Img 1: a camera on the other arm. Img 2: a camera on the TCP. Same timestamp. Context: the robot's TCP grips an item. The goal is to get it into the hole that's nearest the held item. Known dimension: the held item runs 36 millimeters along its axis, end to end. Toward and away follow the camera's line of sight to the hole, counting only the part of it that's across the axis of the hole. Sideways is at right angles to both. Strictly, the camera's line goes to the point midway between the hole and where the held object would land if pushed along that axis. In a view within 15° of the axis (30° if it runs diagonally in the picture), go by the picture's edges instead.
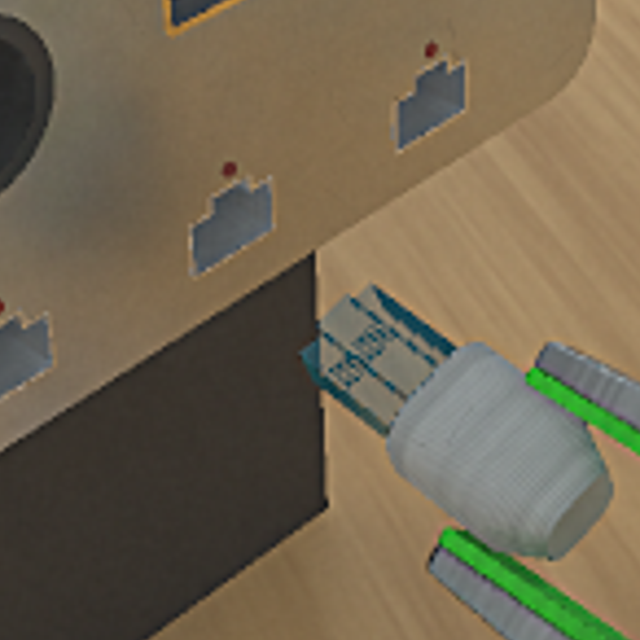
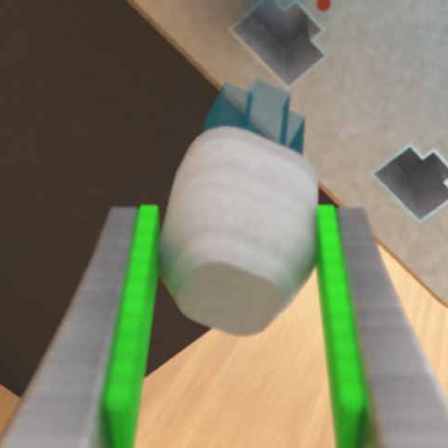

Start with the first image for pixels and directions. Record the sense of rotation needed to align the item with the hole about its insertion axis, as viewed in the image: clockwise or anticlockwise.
clockwise
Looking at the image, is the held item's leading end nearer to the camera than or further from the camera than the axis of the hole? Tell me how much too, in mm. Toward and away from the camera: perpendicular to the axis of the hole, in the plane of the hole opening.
3.8 mm further
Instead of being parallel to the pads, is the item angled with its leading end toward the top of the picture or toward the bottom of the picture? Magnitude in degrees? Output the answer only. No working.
4.8° up
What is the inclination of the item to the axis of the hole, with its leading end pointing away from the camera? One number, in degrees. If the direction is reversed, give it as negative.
-5.8
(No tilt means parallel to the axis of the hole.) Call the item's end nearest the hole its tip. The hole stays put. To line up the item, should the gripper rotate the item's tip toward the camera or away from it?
Rotate the tip 5.8° away from the camera.
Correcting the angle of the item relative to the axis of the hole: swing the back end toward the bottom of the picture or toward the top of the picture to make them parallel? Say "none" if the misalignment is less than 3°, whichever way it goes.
up
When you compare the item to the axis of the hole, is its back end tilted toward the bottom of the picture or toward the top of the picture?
down
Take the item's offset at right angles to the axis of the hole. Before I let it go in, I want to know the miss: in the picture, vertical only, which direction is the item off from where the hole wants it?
Down
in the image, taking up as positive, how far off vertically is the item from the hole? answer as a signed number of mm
-3.1 mm
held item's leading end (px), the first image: (341, 331)
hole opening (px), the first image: (232, 228)
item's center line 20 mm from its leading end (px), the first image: (470, 432)
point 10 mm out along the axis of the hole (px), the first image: (291, 266)
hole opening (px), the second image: (278, 42)
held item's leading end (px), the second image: (255, 117)
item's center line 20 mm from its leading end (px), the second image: (242, 208)
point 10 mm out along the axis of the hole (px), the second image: (281, 70)
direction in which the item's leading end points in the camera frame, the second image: [0.08, -0.64, 0.76]
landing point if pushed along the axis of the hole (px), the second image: (254, 63)
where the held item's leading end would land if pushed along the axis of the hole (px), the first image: (234, 260)
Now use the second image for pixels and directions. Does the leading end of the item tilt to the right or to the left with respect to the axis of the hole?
right
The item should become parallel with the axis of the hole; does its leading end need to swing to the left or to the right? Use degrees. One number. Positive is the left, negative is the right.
5.1
